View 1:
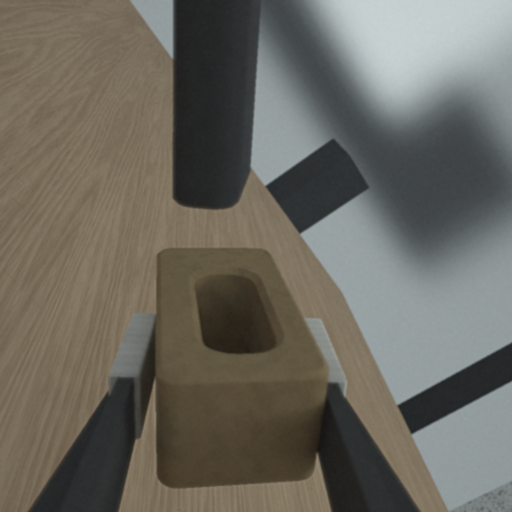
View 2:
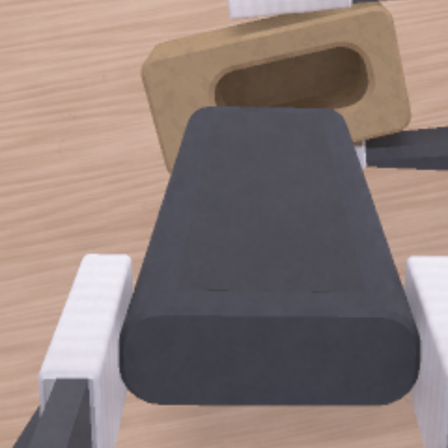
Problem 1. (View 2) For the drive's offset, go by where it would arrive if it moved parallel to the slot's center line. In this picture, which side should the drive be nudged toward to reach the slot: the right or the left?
It should be nudged toward the right.

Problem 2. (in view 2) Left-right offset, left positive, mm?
5.3 mm

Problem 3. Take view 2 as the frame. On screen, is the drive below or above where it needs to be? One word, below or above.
below

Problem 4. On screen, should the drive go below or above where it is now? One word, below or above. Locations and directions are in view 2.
above

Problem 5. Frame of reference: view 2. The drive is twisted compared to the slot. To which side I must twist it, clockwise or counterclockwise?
Counterclockwise

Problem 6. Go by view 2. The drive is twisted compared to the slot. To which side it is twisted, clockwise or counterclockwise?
Clockwise

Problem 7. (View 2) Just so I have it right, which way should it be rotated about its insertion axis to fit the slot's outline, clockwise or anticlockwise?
Anticlockwise
